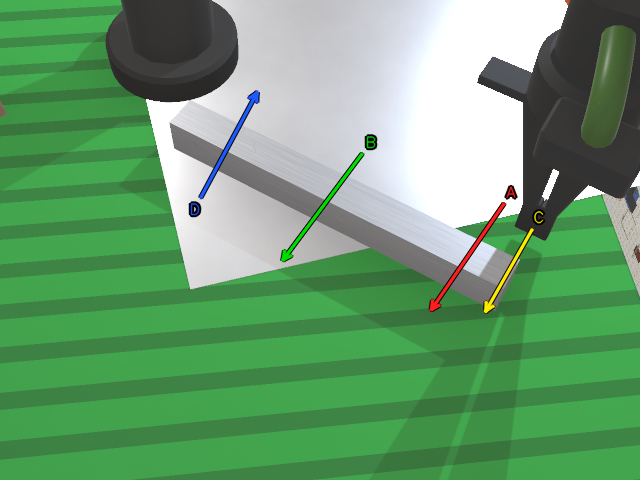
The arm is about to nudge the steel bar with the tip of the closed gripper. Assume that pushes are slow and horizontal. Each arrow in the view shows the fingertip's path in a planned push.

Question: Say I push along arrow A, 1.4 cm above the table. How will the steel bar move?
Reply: It slides, and turns clockwise by about 20° (seen from above).
